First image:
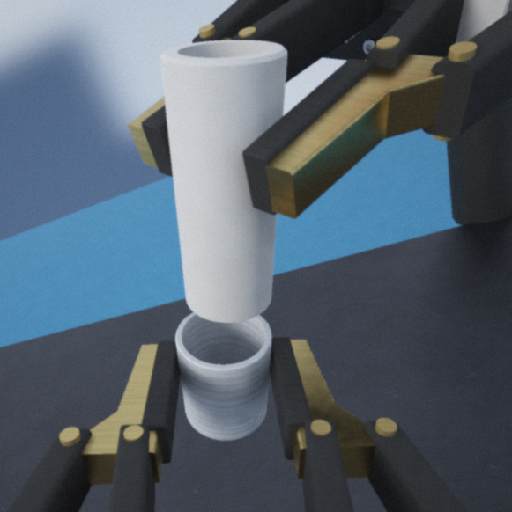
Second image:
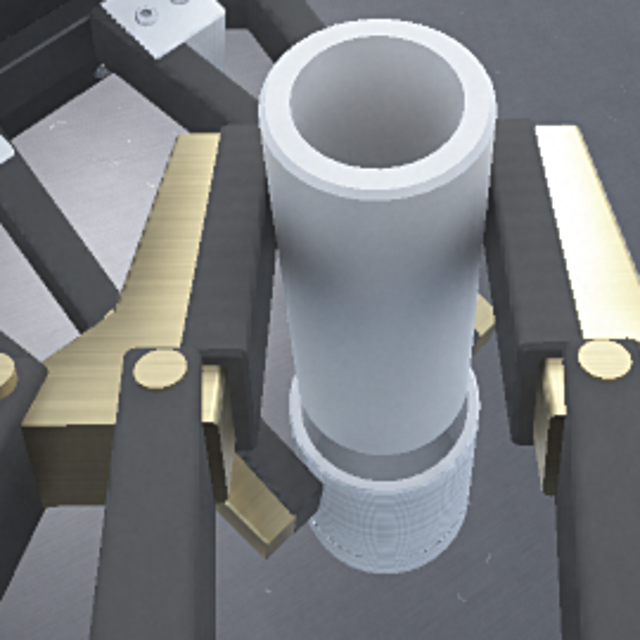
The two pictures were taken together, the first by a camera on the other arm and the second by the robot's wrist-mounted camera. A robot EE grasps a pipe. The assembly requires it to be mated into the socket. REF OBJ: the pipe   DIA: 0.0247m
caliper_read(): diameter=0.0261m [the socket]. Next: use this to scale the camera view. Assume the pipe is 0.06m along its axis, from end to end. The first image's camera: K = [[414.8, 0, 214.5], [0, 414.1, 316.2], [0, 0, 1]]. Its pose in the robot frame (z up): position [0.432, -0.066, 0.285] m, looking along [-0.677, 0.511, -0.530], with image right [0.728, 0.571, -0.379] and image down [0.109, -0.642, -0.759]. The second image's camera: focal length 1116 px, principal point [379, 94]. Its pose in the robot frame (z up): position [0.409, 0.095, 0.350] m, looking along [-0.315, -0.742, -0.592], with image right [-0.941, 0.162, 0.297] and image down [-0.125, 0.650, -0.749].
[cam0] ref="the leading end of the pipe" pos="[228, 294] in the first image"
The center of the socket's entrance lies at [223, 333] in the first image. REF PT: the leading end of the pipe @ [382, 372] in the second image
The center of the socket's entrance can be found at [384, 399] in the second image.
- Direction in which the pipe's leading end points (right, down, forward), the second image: [0.01, 0.66, 0.75]
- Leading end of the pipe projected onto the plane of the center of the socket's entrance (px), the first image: [229, 329]
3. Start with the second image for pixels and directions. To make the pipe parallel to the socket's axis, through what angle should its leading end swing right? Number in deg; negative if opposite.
0
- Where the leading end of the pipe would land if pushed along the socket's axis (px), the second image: [383, 414]
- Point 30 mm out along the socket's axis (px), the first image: [220, 249]
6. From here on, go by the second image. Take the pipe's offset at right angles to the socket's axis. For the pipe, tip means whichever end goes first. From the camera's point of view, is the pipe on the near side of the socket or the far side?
The near side.
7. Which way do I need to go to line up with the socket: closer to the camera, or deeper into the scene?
Deeper into the scene.
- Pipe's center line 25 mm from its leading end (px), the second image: [381, 280]
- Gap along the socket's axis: 13.8 mm
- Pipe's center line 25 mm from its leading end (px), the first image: [227, 215]
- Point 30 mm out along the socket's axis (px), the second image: [382, 298]
